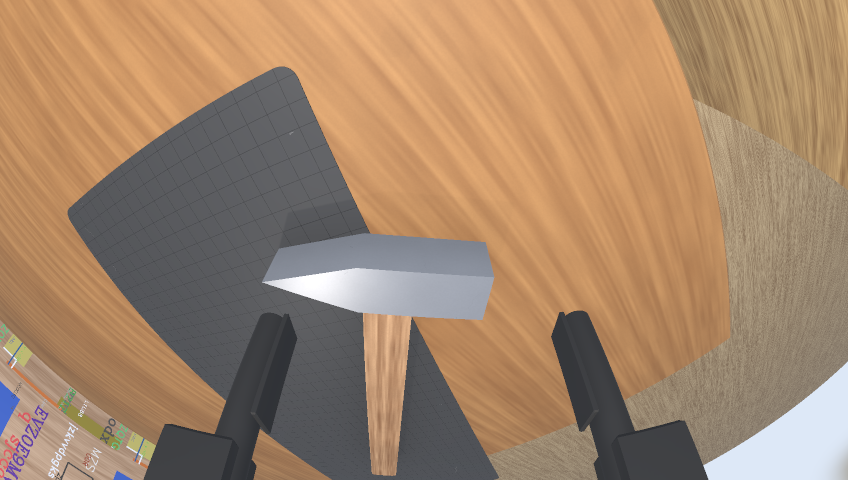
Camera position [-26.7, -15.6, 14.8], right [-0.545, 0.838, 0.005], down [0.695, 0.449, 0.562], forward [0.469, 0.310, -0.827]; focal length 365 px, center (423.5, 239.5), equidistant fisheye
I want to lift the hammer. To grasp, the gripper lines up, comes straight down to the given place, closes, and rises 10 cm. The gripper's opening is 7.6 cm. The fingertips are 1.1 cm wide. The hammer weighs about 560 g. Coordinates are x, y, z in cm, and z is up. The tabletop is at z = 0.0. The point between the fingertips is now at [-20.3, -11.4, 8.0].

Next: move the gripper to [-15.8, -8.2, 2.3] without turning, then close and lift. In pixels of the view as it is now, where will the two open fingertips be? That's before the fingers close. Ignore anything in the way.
[350, 316] and [502, 315]

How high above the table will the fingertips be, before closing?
2.3 cm

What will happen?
It slips out as the fingers close.

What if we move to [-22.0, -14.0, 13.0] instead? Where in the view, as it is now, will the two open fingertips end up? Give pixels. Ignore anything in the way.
[124, 414] and [603, 443]

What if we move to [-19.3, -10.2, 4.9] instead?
[332, 293] and [534, 291]
